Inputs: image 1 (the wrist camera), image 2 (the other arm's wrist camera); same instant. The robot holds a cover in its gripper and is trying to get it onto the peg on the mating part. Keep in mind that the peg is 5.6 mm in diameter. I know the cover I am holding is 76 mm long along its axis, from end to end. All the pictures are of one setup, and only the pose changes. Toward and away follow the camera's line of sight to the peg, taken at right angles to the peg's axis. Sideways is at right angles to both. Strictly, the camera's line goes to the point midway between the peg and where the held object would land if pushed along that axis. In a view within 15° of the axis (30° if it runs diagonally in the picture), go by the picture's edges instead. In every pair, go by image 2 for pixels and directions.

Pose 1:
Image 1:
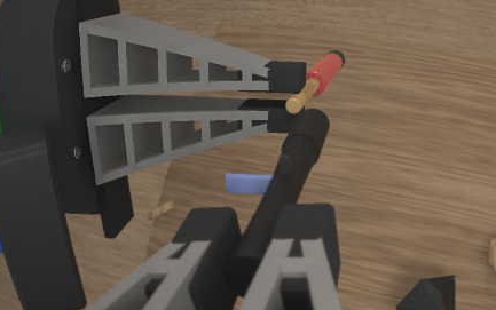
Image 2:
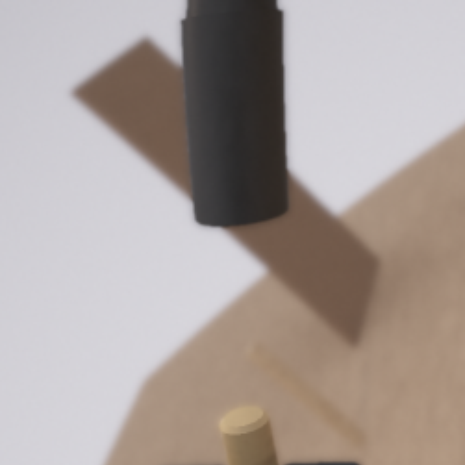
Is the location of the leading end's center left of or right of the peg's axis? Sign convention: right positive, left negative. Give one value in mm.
3.6
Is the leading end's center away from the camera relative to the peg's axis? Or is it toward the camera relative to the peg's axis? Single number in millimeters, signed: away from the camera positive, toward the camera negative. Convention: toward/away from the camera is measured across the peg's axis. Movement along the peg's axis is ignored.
9.7

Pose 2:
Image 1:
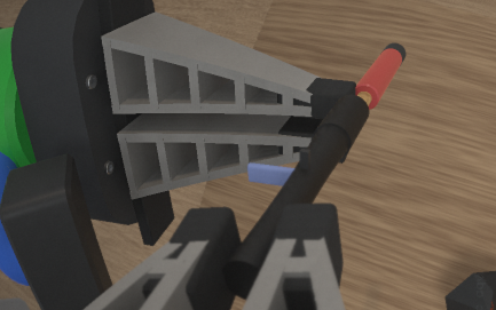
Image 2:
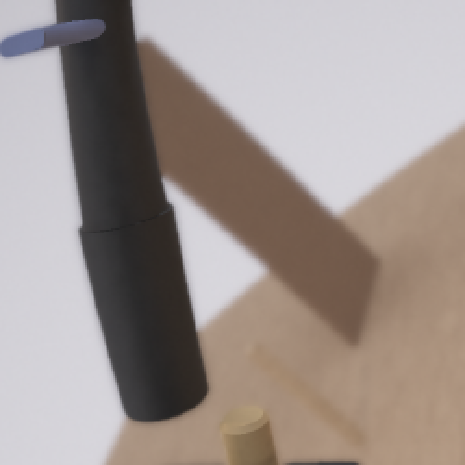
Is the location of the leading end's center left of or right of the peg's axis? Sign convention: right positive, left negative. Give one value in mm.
-7.9
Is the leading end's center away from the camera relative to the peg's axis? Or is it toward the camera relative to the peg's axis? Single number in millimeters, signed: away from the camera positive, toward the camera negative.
8.2
